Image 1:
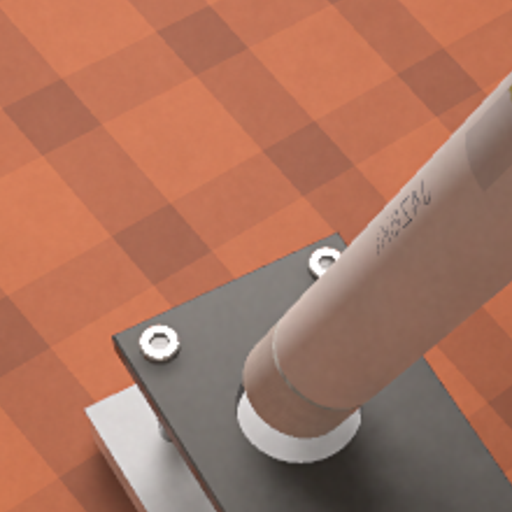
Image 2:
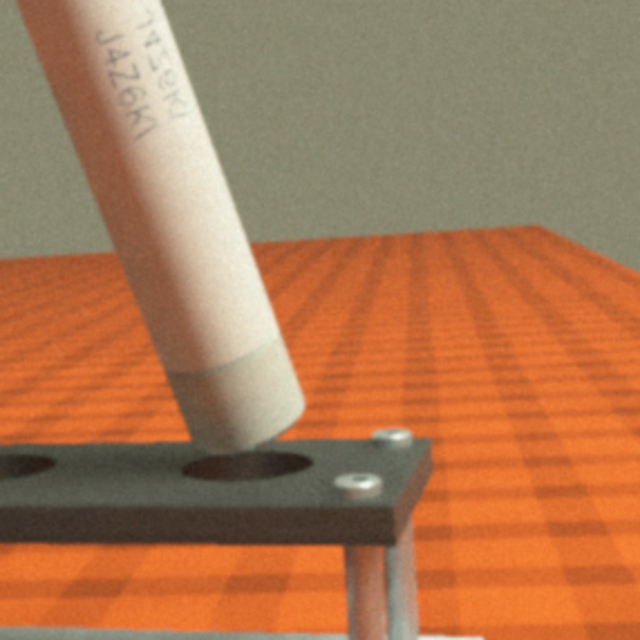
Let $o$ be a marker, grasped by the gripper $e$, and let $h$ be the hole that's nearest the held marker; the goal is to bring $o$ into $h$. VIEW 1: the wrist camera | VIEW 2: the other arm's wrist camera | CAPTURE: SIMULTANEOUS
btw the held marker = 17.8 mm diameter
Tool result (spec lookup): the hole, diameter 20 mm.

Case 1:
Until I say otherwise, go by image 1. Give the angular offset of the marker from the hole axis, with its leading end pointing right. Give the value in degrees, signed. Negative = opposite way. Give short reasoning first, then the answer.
Leading end at x=295, y=387
50 mm back along its center line: x=446, y=245
If it were straight, that would be at x=304, y=220
The difference has a component of 144.1 px right
At about 8.08 px/mm, that's 144.1 / 8.08 = 17.8 mm
Its tail end leans asin(17.8 / 50) = 21° that way, so its leading end points left
Answer: -21
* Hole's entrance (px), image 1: x=300, y=404
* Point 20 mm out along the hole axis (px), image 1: x=303, y=350
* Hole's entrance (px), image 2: x=246, y=465
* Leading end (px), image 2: x=249, y=426
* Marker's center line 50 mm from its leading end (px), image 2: x=129, y=110
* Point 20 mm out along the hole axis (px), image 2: x=237, y=332
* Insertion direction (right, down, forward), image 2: [0.07, 0.99, 0.11]
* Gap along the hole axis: 5.9 mm
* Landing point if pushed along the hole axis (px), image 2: x=252, y=464
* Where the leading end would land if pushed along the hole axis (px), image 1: x=294, y=402

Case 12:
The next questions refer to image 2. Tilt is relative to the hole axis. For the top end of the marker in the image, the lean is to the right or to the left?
left
